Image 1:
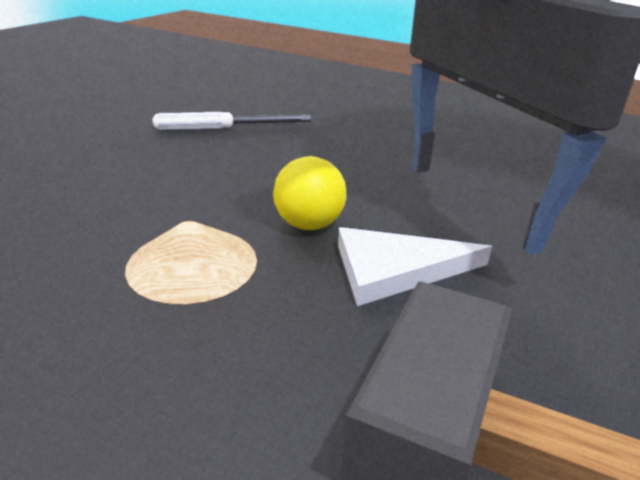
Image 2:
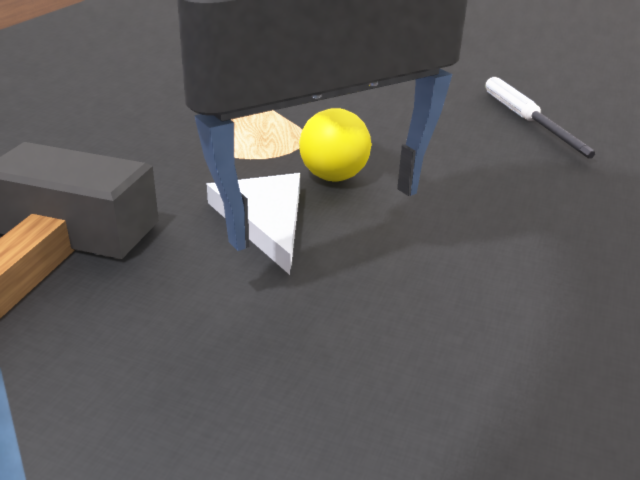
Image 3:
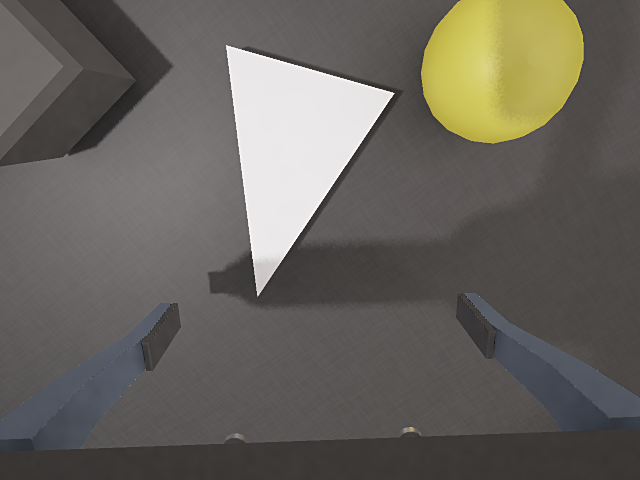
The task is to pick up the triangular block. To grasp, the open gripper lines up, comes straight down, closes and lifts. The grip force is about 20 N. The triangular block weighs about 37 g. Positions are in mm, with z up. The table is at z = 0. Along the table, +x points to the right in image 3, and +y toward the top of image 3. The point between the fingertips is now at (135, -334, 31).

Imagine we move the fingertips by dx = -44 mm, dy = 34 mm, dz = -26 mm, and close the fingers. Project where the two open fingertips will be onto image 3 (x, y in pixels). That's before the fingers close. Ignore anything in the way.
(85, 212) and (338, 204)

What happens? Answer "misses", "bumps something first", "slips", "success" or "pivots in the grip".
success

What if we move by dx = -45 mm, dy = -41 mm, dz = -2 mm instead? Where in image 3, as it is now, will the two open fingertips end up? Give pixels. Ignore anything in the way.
(80, 403) and (337, 394)

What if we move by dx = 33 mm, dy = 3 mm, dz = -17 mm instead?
(271, 289) and (521, 280)

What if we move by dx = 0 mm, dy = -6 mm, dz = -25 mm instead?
(198, 301) and (436, 293)

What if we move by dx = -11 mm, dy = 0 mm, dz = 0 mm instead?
(149, 315) and (426, 305)

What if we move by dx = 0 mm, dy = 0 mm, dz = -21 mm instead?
(194, 292) and (440, 284)
